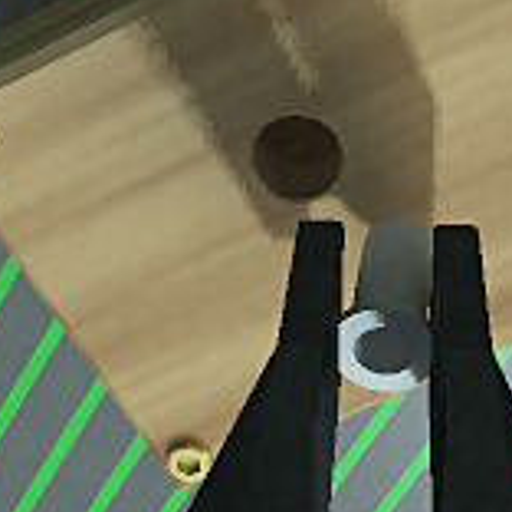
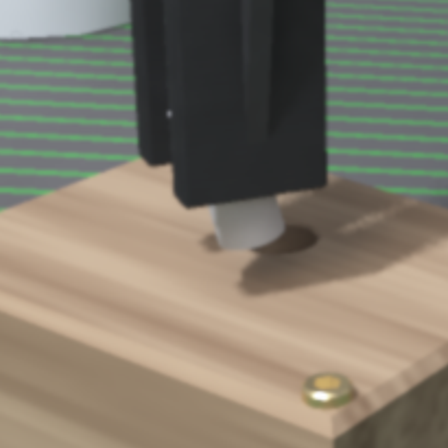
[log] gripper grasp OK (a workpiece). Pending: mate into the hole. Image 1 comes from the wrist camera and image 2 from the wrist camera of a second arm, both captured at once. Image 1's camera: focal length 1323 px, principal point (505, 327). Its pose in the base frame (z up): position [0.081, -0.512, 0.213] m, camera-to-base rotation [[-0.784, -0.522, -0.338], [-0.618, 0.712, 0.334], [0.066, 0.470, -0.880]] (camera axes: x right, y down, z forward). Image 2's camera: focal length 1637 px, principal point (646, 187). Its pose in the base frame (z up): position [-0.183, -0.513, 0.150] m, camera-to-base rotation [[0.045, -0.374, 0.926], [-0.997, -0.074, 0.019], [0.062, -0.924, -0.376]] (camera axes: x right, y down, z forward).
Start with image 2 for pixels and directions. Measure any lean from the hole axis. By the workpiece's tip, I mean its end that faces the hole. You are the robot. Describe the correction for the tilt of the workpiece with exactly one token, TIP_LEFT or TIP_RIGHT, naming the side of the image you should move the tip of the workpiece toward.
TIP_LEFT

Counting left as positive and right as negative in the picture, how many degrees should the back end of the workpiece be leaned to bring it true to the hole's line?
-12°

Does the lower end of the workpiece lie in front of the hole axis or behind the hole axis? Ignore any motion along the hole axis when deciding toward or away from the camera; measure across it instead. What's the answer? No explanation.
In front

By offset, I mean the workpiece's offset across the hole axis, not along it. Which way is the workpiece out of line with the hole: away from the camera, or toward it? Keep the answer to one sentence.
It is out of line toward the camera.
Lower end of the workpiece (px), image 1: (399, 248)
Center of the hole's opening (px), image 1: (297, 159)
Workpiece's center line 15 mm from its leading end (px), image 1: (389, 318)
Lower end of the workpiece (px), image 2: (252, 234)
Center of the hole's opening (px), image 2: (279, 237)
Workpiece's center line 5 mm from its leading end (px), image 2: (243, 204)
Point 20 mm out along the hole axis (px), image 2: (276, 119)
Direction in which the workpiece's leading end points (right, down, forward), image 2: [0.15, 0.90, 0.41]
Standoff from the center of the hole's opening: 8 mm
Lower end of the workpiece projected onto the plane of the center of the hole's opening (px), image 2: (253, 282)
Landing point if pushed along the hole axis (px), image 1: (399, 225)
